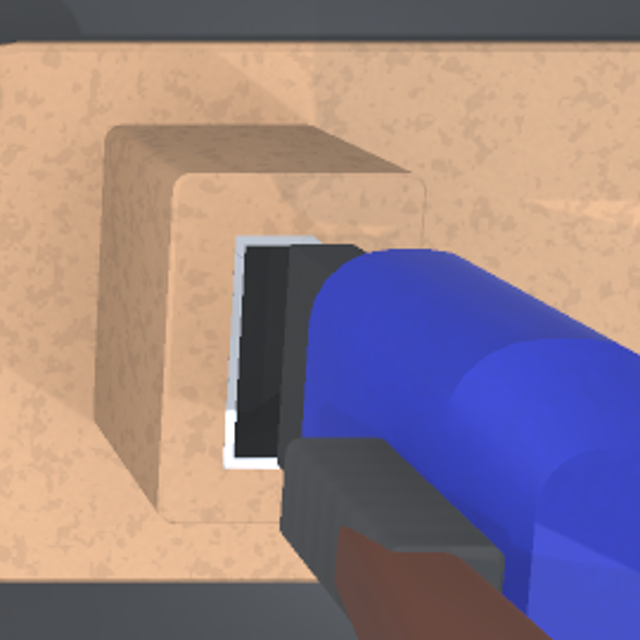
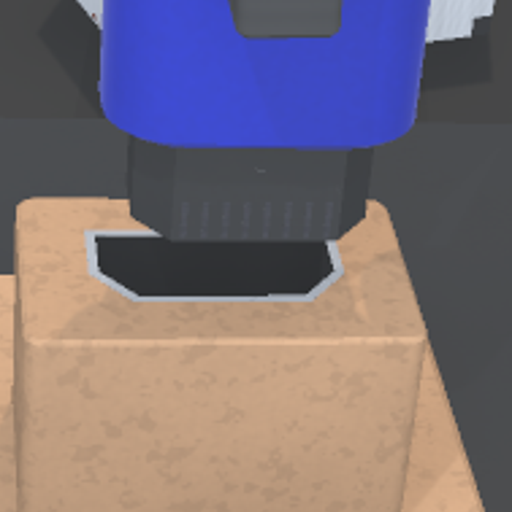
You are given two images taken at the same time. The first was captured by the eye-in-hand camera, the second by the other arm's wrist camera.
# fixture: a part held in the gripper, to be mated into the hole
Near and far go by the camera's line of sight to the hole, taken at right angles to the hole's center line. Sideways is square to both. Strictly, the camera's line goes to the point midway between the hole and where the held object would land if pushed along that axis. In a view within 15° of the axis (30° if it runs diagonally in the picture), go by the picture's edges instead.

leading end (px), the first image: (334, 354)
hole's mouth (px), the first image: (291, 353)
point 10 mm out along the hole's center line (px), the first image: (342, 396)
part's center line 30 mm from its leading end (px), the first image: (542, 521)
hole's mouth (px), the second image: (216, 265)
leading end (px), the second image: (247, 214)
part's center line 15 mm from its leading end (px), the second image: (261, 56)
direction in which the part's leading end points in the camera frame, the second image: [-0.11, 0.83, 0.55]
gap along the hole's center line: 5.9 mm
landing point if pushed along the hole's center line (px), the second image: (242, 272)
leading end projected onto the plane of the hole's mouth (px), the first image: (305, 330)

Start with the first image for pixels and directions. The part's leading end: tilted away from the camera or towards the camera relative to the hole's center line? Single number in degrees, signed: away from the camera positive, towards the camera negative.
0.0
